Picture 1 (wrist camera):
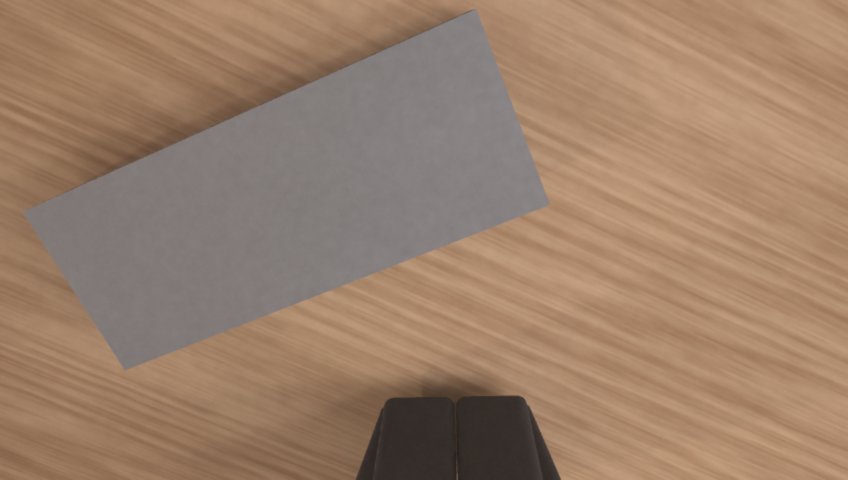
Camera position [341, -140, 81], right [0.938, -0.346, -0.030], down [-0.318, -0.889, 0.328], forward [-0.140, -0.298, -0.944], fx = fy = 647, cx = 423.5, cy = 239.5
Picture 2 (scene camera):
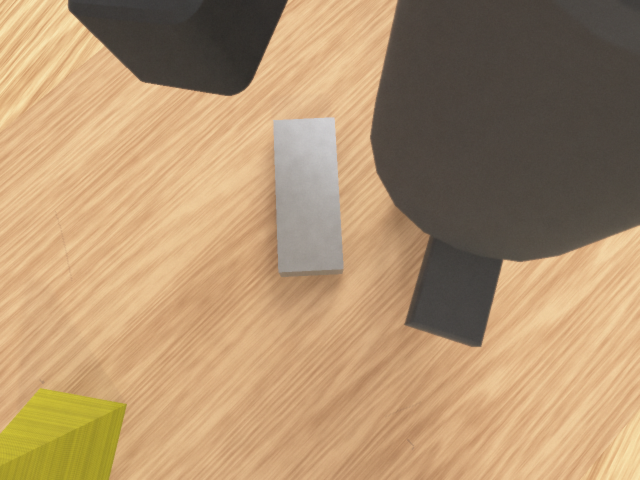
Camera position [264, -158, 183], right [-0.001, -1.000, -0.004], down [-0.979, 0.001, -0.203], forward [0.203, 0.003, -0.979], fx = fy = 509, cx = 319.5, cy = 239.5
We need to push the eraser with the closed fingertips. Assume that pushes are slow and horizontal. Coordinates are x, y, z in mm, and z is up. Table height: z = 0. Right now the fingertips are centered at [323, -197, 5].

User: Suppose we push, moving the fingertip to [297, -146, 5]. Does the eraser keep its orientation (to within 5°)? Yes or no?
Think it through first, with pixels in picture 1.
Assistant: The push goes from [456, 456] to [126, 188].
In picture 1, it goes mostly left.
The center of mass is at [294, 194].
The push's line passes below the center of mass.
Pushing left, below the center of mass, turns it clockwise.
Answer: No
